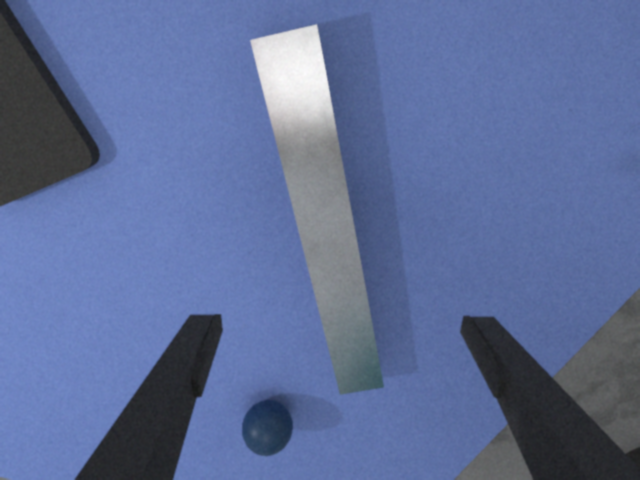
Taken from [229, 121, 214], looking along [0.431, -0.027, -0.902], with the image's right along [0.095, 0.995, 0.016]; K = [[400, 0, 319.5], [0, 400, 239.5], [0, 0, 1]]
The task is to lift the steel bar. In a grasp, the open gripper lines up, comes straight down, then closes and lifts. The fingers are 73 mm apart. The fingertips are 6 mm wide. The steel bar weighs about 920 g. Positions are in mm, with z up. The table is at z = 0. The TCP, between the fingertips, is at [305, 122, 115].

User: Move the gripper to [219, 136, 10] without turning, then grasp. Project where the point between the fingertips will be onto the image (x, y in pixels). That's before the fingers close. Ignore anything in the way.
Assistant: [344, 19]

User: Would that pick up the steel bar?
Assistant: No.

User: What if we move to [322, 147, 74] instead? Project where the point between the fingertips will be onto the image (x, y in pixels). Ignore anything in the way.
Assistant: [399, 289]

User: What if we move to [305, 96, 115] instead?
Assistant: [259, 331]

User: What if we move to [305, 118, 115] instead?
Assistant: [331, 323]

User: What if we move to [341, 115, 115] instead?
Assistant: [330, 408]

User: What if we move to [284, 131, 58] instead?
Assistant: [352, 193]

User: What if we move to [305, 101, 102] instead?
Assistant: [278, 304]

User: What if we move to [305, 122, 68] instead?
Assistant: [334, 251]

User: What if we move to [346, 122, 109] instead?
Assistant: [349, 402]
